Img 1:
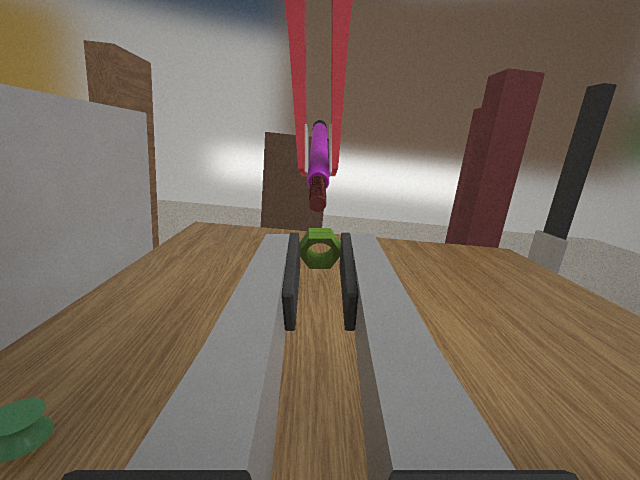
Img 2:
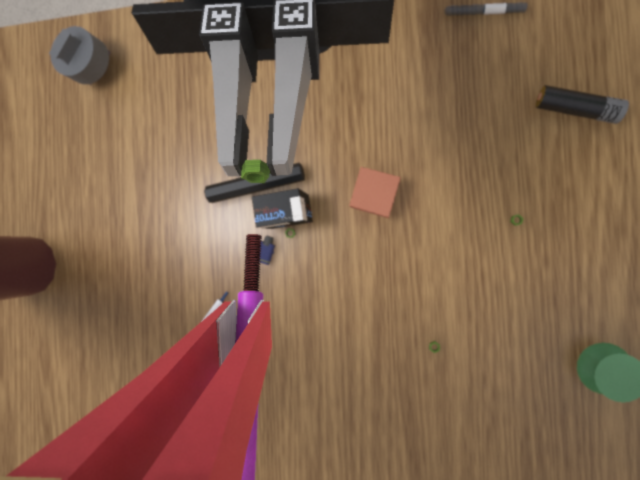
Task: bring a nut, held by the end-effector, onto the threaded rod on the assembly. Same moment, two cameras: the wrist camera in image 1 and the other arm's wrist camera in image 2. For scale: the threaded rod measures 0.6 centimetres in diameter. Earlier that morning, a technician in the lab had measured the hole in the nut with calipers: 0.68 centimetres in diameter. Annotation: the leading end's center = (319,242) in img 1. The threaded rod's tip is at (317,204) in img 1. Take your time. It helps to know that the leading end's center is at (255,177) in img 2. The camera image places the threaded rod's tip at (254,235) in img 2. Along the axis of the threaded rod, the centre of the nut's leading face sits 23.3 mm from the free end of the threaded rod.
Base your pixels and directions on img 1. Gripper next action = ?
Tilt the nut's tail end 4 degrees closer to the camera, pivoting on its leading end. Shift the nut 1.0 mm left and 0.7 mm closer to the camera. Then push it straight on.
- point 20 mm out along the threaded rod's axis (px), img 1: (316,234)
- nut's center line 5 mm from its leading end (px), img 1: (319,254)
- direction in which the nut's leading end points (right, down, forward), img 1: [0.00, -0.56, 0.83]
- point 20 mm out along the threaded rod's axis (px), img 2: (256,185)
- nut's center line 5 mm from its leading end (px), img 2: (256,166)
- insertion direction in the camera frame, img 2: [-0.01, 0.96, -0.27]
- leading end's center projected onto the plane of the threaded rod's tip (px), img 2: (251,236)
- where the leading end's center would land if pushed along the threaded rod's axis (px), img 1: (320,206)
